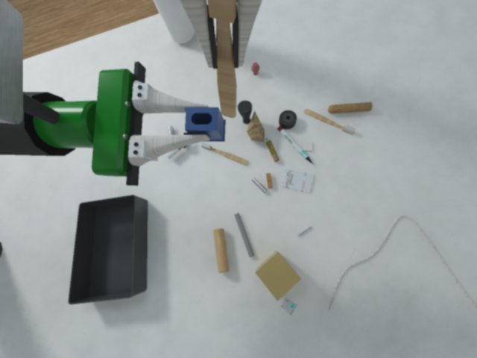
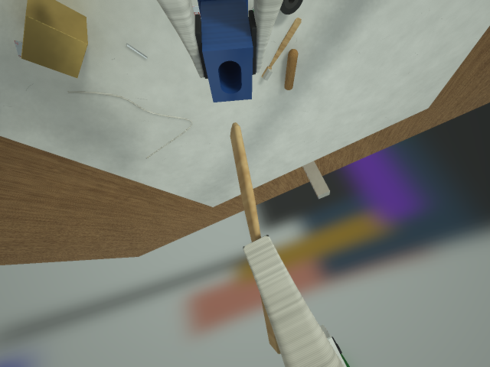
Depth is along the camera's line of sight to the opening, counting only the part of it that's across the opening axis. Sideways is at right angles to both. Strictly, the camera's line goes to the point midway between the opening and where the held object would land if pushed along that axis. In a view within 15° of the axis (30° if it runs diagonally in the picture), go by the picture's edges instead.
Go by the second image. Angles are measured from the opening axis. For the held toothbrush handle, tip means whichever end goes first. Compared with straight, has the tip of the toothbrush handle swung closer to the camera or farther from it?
closer
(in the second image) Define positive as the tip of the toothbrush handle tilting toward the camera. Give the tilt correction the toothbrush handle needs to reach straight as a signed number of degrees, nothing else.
-6
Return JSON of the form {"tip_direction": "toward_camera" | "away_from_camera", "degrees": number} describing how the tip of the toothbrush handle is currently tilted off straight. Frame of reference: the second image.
{"tip_direction": "toward_camera", "degrees": 6}
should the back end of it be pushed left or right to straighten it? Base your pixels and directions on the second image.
left
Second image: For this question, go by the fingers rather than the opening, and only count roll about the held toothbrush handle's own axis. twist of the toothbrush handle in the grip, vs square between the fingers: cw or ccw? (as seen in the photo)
cw
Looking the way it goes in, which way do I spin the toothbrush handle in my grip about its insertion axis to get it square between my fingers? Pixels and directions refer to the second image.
Counterclockwise
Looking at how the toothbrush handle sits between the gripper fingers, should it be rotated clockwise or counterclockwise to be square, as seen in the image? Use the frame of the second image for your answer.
Counterclockwise
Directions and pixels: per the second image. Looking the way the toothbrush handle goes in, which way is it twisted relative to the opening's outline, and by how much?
Clockwise, 14°
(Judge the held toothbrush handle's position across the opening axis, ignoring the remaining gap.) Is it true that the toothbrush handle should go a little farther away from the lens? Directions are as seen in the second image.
No
